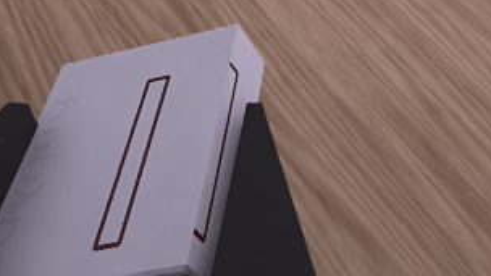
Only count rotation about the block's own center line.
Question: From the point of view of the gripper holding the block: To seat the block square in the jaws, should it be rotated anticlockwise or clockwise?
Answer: Clockwise

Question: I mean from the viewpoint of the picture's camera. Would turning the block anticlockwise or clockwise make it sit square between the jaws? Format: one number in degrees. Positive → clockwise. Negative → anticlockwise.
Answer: 19

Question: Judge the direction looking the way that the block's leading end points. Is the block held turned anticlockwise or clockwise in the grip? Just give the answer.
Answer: Anticlockwise
